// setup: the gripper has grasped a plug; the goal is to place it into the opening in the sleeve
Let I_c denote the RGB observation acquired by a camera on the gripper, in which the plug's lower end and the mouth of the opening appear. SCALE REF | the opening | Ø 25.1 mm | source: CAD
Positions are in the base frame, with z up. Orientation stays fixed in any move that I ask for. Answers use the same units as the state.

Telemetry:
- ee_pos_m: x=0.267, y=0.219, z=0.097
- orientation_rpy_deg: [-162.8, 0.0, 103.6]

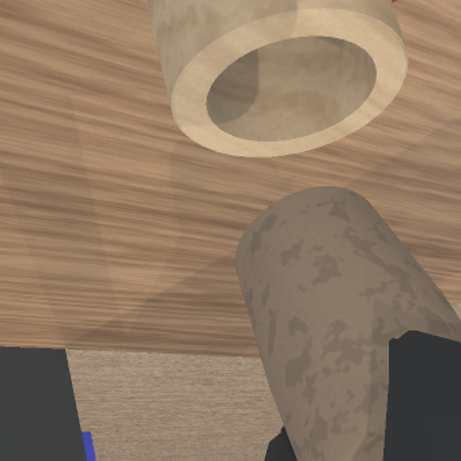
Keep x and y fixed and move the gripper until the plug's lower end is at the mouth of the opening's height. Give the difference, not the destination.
x=0.000, y=0.000, z=-0.025
